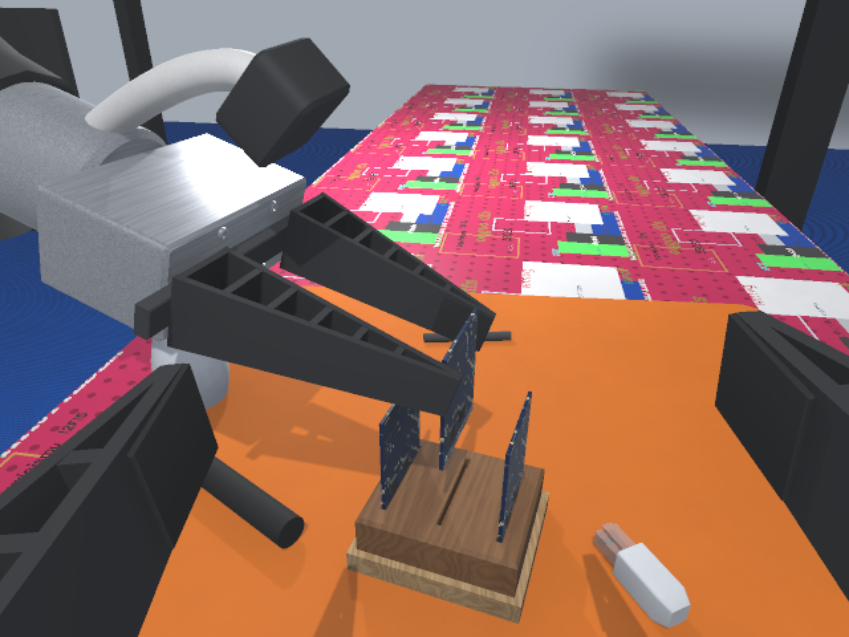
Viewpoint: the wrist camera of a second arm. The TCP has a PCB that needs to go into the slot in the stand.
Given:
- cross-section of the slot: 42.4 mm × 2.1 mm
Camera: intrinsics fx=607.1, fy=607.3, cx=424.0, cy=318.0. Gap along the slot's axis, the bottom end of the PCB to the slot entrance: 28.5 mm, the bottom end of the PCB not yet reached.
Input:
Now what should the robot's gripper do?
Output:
It's lined up and straight, so slide it straight in.
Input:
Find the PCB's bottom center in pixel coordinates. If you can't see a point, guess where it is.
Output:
(456, 437)
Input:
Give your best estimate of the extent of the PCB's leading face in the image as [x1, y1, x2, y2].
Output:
[439, 409, 472, 470]
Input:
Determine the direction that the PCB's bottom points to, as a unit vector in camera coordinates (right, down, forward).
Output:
[-0.01, 0.88, 0.48]
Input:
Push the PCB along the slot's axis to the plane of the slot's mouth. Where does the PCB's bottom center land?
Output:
(454, 489)
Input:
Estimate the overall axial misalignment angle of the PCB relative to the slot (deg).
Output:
0°
